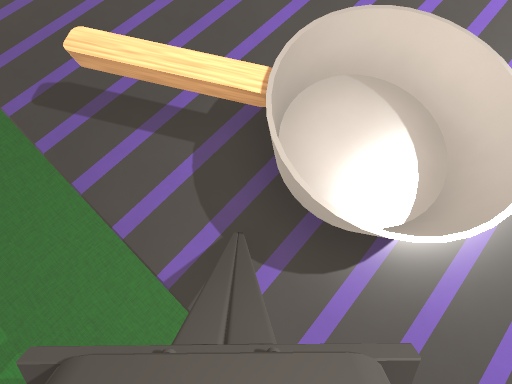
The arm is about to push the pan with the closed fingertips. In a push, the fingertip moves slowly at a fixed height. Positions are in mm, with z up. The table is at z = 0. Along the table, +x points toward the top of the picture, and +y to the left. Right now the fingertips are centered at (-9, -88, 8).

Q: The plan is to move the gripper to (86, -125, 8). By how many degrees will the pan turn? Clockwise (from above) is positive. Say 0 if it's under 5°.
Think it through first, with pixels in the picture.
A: The push goes from (238, 233) to (284, 119).
In the picture, it goes mostly up.
The center of mass is at (360, 131). Projected to the push's height, it's at (353, 139).
The push's line passes left of the center of mass.
Pushing up, left of the center of mass, turns it clockwise.
Answer: 15

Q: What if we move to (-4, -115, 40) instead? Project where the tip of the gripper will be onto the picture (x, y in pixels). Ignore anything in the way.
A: (281, 221)

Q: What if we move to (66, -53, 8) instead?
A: (198, 141)

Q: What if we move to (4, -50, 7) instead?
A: (188, 216)

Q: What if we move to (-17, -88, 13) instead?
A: (237, 244)

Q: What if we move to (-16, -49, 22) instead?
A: (177, 242)

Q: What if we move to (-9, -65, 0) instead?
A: (209, 234)
